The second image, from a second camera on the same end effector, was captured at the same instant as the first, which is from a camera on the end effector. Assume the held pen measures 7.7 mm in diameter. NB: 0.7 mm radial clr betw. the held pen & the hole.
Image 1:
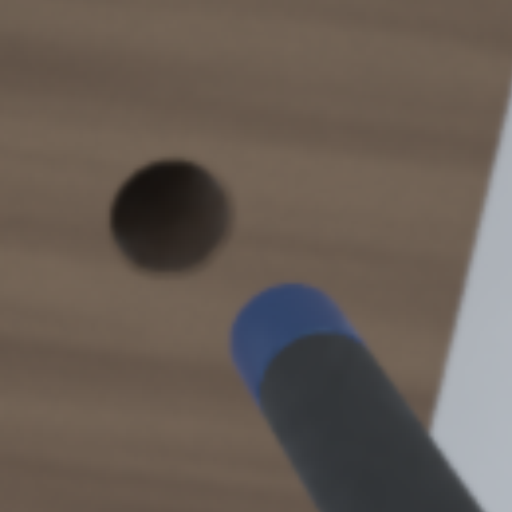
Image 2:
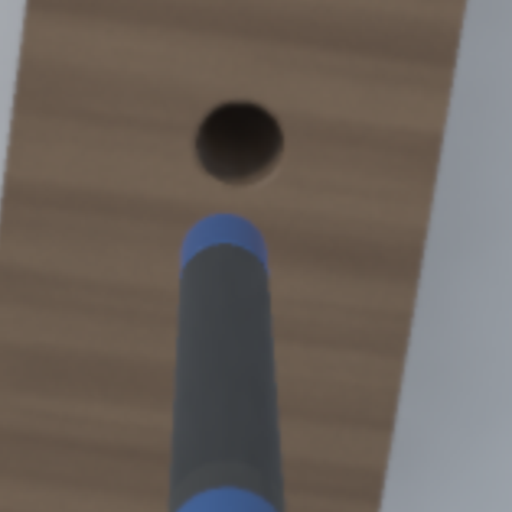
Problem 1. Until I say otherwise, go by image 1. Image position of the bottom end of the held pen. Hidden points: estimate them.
(285, 335)
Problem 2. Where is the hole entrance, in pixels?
(170, 217)
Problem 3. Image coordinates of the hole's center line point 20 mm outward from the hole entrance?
(219, 294)
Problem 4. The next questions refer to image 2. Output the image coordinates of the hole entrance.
(239, 145)
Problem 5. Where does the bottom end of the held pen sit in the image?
(224, 252)
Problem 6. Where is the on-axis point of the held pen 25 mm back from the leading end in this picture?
(224, 333)
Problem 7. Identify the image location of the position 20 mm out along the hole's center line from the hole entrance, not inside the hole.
(240, 192)
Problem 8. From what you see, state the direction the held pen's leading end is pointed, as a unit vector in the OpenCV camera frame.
[0.00, -0.24, 0.97]
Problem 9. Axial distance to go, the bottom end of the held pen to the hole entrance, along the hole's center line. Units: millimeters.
34.7 mm
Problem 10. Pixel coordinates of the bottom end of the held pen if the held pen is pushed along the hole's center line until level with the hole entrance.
(225, 161)
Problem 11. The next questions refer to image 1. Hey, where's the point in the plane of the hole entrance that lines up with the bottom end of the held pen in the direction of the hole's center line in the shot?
(191, 195)
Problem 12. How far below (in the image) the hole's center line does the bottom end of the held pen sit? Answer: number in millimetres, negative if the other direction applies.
-1.8
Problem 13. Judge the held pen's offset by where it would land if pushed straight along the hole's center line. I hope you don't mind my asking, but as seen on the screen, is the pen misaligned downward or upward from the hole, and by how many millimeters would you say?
Upward, 1.8 mm
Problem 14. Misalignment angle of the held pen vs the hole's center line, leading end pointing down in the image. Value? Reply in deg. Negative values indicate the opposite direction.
0
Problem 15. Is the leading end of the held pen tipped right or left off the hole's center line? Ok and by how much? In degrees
0°
